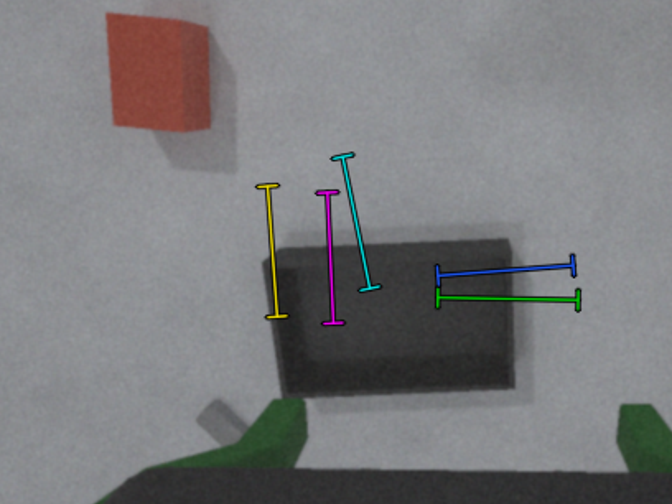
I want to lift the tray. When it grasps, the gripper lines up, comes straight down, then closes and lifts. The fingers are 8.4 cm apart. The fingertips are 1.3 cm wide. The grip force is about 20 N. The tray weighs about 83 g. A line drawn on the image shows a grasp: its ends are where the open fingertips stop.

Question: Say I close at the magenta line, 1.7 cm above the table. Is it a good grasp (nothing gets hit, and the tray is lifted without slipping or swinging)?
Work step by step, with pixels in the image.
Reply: Open fingertips: (333, 323) and (327, 192)
Way in: clear.
The fingers overlap it by 1.4 cm from their tips.
Width at the pads: 0.4 cm
Once gripped, the pads press on it head-on.
Weight: about 83 g
Center of mass: (397, 314), 5.7 cm horizontally from the middle of where it's gripped
The pads can hold that.
Answer: Yes
